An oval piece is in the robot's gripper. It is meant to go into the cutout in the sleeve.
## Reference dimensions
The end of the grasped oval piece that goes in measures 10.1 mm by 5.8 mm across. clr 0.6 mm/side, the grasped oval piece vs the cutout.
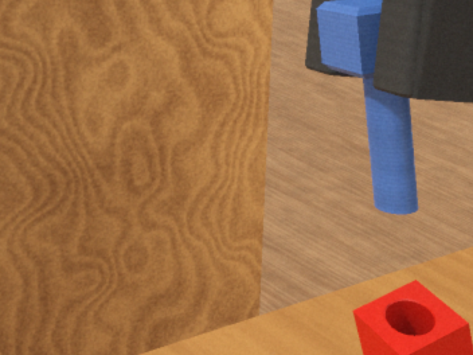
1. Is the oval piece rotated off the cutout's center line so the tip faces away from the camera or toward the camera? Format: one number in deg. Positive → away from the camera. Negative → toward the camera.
-14
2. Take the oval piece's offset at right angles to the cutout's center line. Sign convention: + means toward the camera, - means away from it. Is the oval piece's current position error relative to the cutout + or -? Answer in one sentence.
The error is -.
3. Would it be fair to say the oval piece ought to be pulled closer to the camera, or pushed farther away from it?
pulled
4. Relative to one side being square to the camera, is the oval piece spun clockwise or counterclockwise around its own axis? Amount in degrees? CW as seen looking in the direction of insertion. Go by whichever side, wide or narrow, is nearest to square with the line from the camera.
26 degrees counterclockwise
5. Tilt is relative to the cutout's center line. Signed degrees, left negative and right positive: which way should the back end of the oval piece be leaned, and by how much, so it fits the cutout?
-6°
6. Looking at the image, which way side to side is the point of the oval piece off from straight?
Left
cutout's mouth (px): (409, 316)
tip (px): (396, 206)
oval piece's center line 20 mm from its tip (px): (385, 81)
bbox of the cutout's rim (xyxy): [385, 299, 434, 334]
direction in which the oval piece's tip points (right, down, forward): [0.06, 0.96, 0.26]
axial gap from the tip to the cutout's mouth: 20.9 mm
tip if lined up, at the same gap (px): (387, 210)
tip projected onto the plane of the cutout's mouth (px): (417, 311)
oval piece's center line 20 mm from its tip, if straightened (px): (372, 93)
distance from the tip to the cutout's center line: 1.7 mm
